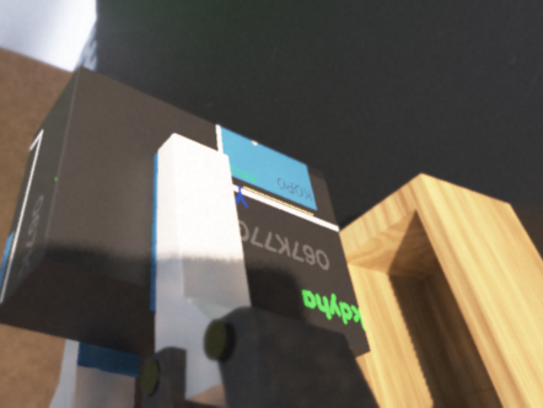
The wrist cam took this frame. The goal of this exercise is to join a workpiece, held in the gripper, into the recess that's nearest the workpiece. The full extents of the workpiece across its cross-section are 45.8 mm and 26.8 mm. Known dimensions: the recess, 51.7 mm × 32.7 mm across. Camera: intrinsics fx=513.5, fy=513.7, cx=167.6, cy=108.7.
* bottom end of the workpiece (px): [305, 274]
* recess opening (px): [405, 325]
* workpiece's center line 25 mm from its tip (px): [224, 246]
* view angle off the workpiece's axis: 49°
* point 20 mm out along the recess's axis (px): [346, 314]
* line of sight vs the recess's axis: 41°
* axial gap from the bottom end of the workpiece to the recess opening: 30.1 mm
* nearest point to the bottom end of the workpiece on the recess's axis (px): [314, 308]
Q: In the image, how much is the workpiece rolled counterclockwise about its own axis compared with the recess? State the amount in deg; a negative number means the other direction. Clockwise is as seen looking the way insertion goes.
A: 0
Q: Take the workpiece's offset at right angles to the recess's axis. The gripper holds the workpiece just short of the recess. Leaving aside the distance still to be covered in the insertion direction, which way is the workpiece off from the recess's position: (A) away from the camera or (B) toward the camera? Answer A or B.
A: A
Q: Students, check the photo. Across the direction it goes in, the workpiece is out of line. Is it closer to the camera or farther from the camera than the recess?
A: Farther
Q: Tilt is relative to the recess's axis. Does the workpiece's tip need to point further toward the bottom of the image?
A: No
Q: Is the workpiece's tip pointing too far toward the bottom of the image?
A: Yes
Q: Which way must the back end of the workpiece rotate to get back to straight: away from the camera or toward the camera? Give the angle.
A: Away from the camera, 2°
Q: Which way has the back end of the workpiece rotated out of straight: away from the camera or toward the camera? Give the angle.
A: Toward the camera, 2°
